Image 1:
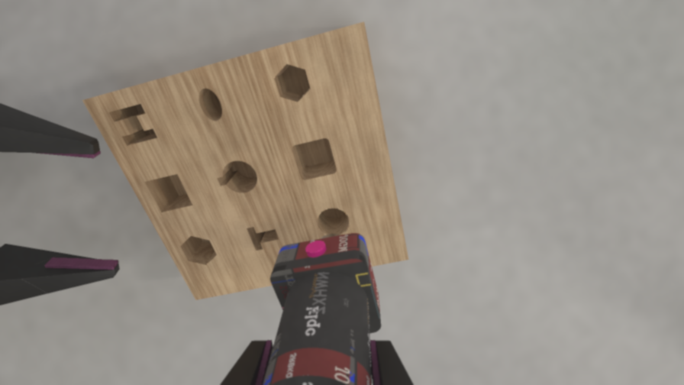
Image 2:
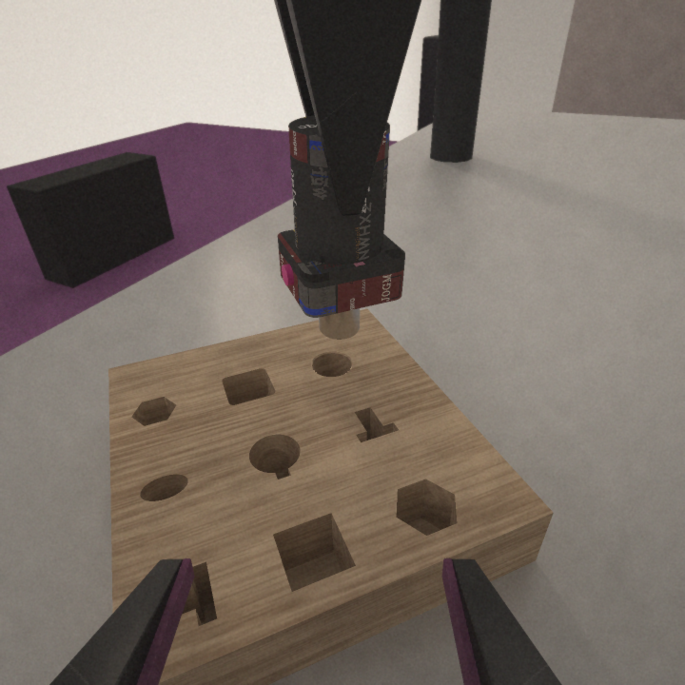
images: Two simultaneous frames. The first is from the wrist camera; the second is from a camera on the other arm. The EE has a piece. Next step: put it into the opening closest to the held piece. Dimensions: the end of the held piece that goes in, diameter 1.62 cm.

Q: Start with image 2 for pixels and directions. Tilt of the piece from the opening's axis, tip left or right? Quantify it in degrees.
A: 1.3° left
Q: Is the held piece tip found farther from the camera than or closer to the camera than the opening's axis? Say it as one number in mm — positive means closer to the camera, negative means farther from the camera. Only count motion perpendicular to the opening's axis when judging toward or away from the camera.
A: -1.2
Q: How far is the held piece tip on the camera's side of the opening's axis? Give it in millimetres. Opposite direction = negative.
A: -1.2
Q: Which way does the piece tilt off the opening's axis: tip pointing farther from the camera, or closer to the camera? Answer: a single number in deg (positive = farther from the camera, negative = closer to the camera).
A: 2.3
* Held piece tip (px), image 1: (333, 247)
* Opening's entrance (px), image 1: (333, 222)
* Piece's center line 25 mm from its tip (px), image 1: (329, 282)
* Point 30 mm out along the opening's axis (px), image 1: (331, 257)
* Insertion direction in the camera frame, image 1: [0.01, -0.43, 0.90]
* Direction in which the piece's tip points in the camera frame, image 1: [0.05, -0.44, 0.90]
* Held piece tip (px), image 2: (339, 328)
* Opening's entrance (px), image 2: (331, 363)
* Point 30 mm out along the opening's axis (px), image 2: (329, 301)
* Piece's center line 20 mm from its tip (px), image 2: (339, 284)
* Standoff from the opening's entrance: 16.9 mm
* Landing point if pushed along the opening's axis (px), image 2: (340, 361)
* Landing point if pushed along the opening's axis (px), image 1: (334, 228)
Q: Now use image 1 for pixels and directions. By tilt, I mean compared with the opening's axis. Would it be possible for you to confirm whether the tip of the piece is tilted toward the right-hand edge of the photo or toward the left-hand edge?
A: It is tilted toward the right-hand edge.
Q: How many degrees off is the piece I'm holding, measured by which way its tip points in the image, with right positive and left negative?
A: 2.4°
